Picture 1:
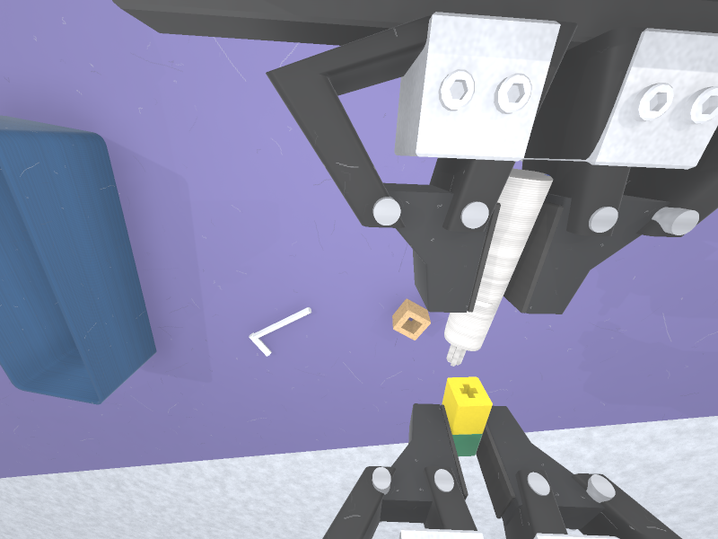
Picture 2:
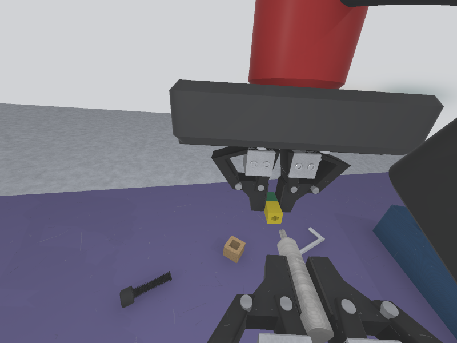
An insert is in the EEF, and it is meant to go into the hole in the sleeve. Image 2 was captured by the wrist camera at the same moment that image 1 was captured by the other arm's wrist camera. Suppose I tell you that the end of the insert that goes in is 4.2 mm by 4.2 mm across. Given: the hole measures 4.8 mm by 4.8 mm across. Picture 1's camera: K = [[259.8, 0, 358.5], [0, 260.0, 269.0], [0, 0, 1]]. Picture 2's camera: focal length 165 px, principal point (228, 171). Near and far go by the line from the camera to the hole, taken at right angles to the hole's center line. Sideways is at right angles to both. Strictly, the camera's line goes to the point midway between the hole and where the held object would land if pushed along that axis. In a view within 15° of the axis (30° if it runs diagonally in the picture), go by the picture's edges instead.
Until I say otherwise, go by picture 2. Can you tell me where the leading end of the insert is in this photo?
(281, 230)
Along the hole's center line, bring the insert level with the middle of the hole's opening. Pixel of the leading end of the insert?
(279, 224)
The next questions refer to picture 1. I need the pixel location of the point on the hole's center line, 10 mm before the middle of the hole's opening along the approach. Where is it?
(475, 365)
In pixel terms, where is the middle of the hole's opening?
(468, 390)
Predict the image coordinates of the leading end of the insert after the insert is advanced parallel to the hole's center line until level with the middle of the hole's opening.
(449, 376)
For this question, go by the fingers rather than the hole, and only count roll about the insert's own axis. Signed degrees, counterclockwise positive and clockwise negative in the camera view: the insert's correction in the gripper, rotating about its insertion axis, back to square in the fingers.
26°
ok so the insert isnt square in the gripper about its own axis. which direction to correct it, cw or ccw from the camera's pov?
ccw
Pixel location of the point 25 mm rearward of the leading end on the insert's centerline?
(477, 296)
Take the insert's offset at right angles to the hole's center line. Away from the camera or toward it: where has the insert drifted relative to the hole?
Away from it
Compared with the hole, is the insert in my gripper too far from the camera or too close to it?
It's too far from the camera.
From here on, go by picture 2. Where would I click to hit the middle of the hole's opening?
(275, 218)
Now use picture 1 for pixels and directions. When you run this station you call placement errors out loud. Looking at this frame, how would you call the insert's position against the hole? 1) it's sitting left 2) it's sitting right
1
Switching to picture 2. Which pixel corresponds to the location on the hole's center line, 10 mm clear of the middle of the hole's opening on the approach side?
(278, 229)
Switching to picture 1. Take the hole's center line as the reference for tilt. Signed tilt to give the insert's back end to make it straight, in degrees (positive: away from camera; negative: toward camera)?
+4°
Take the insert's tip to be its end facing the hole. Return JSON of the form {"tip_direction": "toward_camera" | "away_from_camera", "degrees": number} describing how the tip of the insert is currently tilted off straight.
{"tip_direction": "away_from_camera", "degrees": 4}
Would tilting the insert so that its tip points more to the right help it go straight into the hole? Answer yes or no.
yes
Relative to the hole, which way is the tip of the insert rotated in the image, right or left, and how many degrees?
Left, 5 degrees
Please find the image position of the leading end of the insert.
(452, 362)
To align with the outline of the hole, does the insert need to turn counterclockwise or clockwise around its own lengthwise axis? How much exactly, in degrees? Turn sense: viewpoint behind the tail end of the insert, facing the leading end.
26 degrees counterclockwise
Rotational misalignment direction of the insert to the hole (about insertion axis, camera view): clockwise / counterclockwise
clockwise
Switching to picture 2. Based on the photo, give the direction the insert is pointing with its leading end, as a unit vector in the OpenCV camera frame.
[0.05, -0.38, 0.92]
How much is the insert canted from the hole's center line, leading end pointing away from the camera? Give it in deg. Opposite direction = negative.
7
